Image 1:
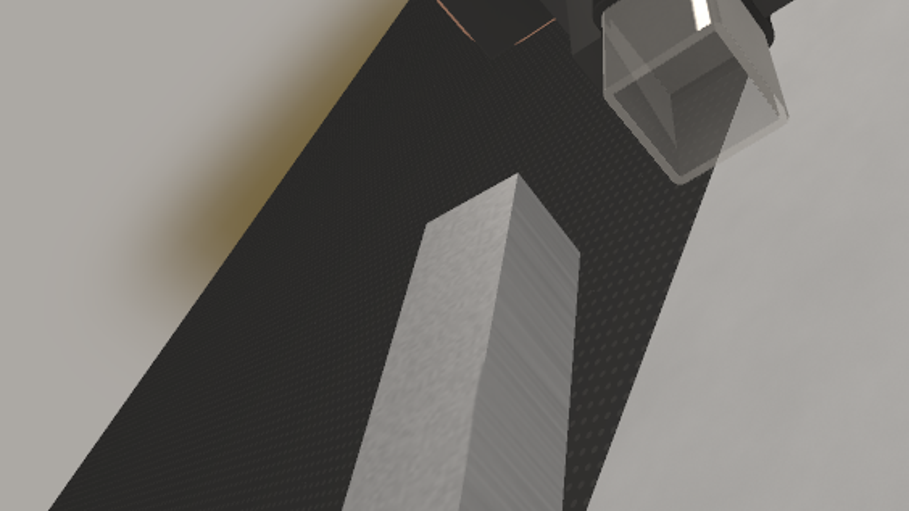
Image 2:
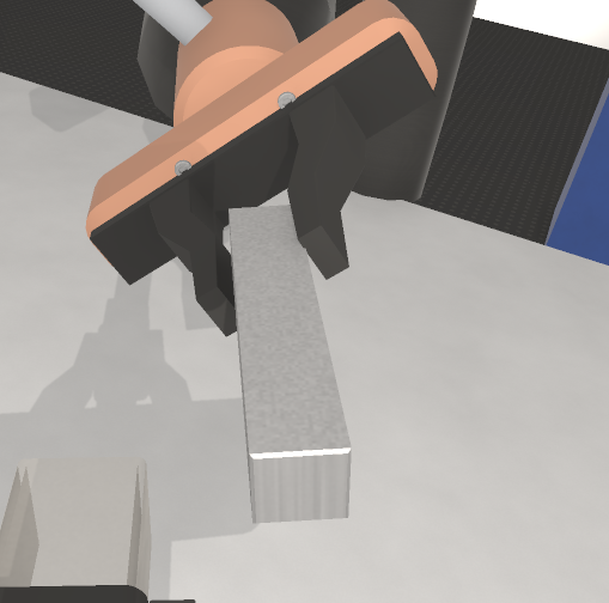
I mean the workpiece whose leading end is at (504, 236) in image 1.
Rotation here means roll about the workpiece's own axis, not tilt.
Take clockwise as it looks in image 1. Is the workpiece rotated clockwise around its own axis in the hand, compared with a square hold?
No
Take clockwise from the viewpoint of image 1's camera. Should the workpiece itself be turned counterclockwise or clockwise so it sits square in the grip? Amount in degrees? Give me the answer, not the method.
30.8° clockwise
